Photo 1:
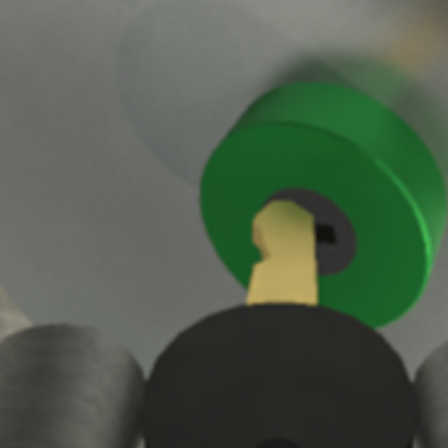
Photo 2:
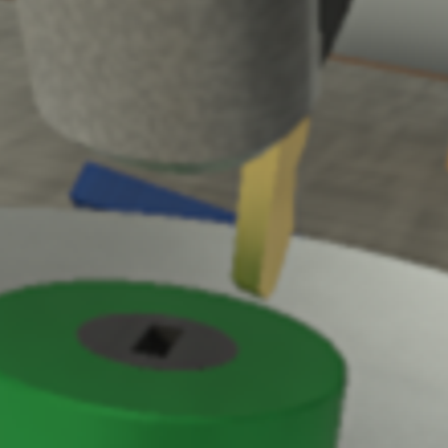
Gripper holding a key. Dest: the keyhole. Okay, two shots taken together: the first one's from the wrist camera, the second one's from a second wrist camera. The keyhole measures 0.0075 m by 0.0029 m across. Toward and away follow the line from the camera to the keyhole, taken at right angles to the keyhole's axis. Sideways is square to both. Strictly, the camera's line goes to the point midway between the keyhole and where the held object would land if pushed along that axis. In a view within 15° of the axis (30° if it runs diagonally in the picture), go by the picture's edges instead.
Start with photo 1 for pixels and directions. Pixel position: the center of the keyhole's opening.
(307, 231)
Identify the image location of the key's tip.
(282, 210)
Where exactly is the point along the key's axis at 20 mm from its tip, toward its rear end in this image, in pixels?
(280, 329)
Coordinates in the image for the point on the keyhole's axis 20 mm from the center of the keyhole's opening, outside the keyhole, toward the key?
(239, 359)
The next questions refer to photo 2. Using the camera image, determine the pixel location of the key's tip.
(257, 288)
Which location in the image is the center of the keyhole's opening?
(158, 340)
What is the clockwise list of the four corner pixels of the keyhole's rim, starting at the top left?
(151, 323), (185, 329), (165, 359), (128, 352)
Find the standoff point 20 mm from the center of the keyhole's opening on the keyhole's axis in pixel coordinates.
(177, 77)
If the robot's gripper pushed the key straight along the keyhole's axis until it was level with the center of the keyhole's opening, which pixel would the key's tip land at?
(250, 359)
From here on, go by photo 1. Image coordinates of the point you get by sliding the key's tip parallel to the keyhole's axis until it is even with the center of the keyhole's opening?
(299, 179)
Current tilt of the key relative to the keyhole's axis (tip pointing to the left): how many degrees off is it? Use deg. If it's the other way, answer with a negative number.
16
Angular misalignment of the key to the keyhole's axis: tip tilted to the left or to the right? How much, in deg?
16° left
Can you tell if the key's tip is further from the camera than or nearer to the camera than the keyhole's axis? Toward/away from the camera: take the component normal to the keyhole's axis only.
nearer
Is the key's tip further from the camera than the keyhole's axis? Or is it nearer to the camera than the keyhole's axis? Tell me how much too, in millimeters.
6.5 mm nearer
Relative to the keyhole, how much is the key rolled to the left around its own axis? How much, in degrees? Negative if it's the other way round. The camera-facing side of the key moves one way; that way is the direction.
-10
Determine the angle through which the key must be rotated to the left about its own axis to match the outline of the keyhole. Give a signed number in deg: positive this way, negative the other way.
10
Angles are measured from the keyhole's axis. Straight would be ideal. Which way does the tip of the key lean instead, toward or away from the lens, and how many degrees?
Away from the lens, 17°
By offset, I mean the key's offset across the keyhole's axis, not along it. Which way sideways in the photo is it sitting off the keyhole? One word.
left
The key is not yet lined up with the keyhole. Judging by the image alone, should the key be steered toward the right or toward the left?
Toward the right
